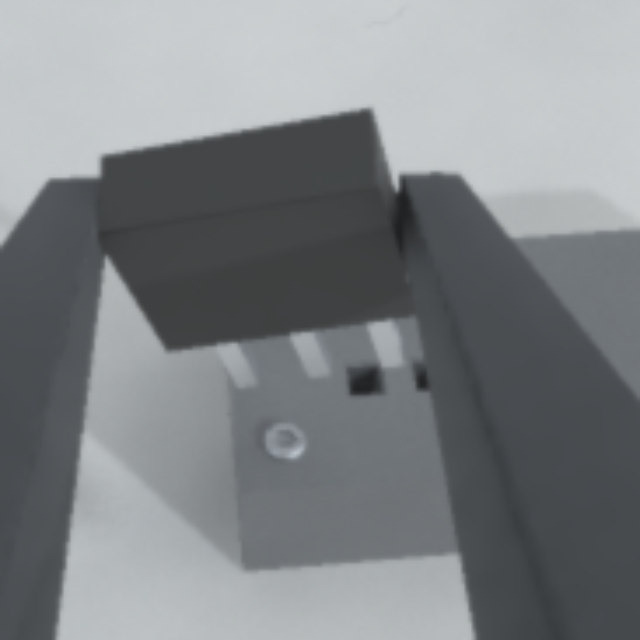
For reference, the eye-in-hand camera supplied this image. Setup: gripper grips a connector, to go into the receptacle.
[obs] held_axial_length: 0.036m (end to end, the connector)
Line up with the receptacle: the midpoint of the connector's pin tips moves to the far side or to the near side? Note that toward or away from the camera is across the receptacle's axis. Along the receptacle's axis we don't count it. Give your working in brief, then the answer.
Tip at [319, 366], receptacle at [430, 373]
Gap along the axis ≈ 12.2 mm
Pushed straight in, it lands at [315, 421]
Its miss has a component of 66.2 px to the near side
Scale that way ≈ 7.48 px/mm
Offset = 66.2 / 7.48 = 8.9 mm
Final answer: far side
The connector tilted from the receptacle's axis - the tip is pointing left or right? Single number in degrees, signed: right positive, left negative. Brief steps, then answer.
Tip at [319, 366]
30 mm back along its center line: [251, 212]
If it were straight, that would be at [332, 195]
The difference has a component of 76.6 px left
At about 11.04 px/mm, that's 76.6 / 11.04 = 6.9 mm
Its upper end leans asin(6.9 / 30) = 13° that way, so its tip points right
Final answer: 13
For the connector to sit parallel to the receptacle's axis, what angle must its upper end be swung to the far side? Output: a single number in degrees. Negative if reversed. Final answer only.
5
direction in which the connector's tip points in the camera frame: [0.25, 0.60, 0.76]
